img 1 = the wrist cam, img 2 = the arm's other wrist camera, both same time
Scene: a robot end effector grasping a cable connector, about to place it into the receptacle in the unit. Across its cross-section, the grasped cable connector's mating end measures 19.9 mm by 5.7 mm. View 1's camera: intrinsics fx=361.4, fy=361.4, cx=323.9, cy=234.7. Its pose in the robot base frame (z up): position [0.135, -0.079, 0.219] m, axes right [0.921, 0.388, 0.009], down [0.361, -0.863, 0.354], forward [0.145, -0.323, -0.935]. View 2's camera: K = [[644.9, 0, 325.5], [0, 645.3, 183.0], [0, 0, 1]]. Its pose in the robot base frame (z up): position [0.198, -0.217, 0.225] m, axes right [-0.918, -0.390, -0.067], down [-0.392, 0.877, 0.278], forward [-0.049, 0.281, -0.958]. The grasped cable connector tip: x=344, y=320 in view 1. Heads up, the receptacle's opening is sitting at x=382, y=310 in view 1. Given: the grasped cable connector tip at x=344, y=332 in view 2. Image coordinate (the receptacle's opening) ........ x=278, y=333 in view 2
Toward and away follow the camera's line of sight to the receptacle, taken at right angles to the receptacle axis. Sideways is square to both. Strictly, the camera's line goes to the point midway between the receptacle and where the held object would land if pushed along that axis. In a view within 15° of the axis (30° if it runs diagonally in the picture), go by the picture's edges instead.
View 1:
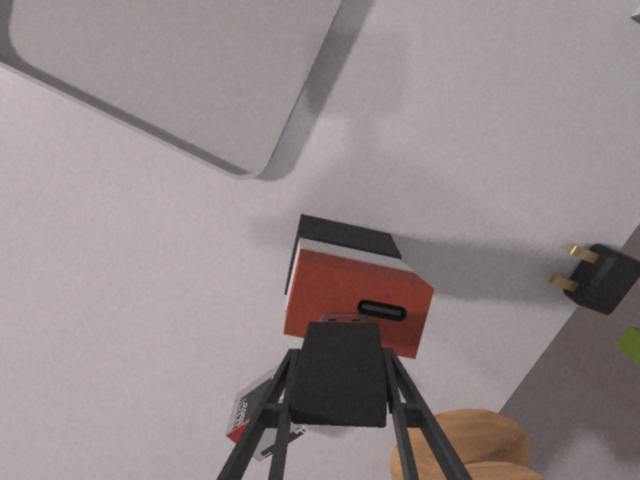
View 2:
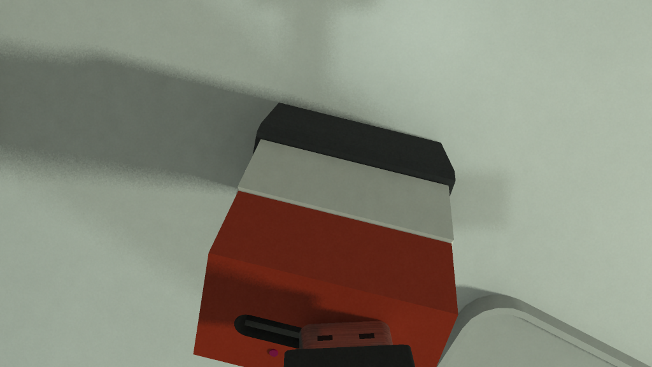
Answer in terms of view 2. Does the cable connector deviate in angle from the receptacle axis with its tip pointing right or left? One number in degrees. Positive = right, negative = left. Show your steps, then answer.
Tip at x=344, y=332
10 mm back along its center line: x=347, y=362
If it were straight, that would be at x=340, y=365
The difference has a component of 6.4 px right
At about 4.89 px/mm, that's 6.4 / 4.89 = 1.3 mm
Its back end leans asin(1.3 / 10) = 7° that way, so its tip points left
Answer: -7

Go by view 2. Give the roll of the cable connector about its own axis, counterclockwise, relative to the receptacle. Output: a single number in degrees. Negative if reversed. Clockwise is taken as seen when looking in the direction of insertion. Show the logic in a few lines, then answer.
Across its tip, its midline runs from x=299, y=334 to x=389, y=330
Matched to the receptacle, that would run from x=300, y=325 to x=388, y=339
So it's rolled about 14° counterclockwise
Answer: +14

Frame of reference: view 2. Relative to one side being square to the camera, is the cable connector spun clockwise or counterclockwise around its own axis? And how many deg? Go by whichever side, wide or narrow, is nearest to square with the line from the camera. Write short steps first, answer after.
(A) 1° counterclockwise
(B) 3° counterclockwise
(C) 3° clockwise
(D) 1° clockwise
Across its tip, its midline runs from x=299, y=334 to x=389, y=330
Square to the camera, that would run from x=300, y=336 to x=389, y=328
So it's rolled about 3° clockwise
Answer: C

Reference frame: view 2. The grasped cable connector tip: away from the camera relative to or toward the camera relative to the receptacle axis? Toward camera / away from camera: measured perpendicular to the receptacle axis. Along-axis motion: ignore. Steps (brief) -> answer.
View 2: tip at x=344, y=332, receptacle at x=278, y=333
View 1: tip at x=344, y=320, receptacle at x=382, y=310
Let g be the gap along the axis, d the offset away from view 2's camera, and s the offset to the right in view 2
s ≈ 14.4 mm
In view 2 it looks -3.7 mm out along the axis: 0.69 g + 0.73 d - 0.05 s = -3.7
In view 1 it looks -4.3 mm out along the axis: 0.4 g - 0.68 d - 0.62 s = -4.3
Solving: g = 1.8 mm, d = -5.8 mm
Answer: Toward

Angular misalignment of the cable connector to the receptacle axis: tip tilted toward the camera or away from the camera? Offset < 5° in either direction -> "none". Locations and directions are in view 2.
Away
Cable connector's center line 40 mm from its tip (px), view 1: x=339, y=385
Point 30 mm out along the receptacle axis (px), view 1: x=403, y=343
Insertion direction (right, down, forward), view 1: [-0.06, -0.14, 0.99]
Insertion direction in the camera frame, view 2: [0.12, -0.48, 0.87]
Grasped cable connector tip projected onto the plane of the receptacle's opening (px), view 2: x=345, y=327
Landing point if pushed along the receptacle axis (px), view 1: x=344, y=318

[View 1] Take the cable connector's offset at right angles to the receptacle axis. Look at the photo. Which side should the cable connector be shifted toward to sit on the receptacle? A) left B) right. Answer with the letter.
B

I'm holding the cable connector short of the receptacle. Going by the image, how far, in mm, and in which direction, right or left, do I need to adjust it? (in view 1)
15.1 mm, right
